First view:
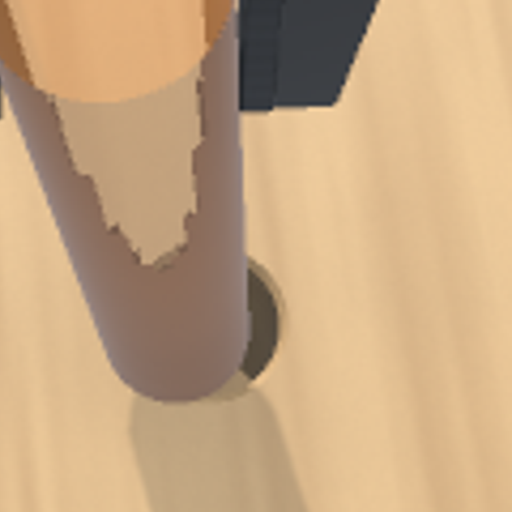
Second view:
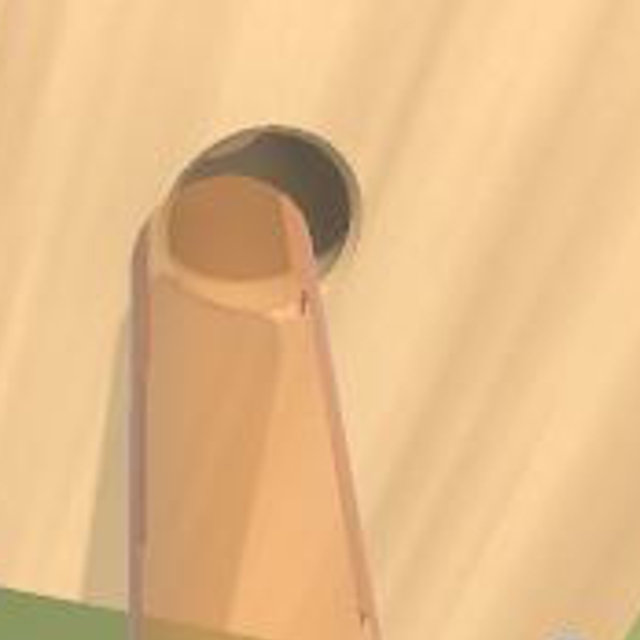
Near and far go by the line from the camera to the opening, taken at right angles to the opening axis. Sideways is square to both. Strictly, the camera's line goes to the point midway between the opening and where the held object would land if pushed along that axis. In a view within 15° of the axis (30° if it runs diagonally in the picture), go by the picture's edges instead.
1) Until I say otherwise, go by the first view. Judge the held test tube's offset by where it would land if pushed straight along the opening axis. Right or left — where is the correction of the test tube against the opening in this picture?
Right

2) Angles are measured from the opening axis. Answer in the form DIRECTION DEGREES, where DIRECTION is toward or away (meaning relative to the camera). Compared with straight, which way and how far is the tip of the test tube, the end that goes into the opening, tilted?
away 4

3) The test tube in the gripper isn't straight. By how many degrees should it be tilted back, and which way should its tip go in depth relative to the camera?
4°, tip toward the camera

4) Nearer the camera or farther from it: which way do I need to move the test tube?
Farther from it.

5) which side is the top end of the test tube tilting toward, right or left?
left

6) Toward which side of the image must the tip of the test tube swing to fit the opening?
Left

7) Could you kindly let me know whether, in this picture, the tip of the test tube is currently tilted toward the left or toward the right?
The tip is tilted toward the right.
